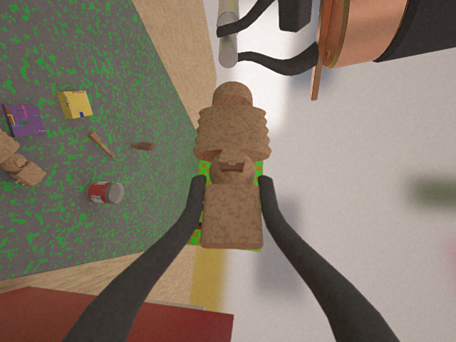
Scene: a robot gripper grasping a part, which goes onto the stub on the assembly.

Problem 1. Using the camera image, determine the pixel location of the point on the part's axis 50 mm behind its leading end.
[232, 161]
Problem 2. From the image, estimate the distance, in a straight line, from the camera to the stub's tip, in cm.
17.1 cm
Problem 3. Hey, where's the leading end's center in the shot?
[232, 99]
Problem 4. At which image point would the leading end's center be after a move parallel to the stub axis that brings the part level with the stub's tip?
[232, 62]
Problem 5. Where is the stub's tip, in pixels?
[228, 58]
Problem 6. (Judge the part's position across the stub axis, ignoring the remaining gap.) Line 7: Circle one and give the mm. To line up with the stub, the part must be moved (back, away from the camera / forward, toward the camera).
Forward, toward the camera, 3.0 mm
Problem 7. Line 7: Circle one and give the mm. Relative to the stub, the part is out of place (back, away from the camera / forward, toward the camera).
Back, away from the camera, 3.0 mm
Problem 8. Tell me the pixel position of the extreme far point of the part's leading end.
[232, 115]
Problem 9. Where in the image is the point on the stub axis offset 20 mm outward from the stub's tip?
[228, 72]
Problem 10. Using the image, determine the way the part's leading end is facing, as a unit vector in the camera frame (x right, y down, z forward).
[0.02, -0.84, 0.54]
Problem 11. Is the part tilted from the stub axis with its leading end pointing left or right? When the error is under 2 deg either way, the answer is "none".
none
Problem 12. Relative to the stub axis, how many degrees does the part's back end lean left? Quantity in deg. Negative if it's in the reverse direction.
1
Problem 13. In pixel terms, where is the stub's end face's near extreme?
[228, 47]
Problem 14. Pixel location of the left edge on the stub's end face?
[218, 58]
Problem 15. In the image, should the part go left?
Yes
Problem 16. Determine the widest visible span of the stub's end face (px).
21 px
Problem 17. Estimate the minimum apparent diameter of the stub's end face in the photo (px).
20 px
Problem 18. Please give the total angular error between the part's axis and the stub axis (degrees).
1 deg
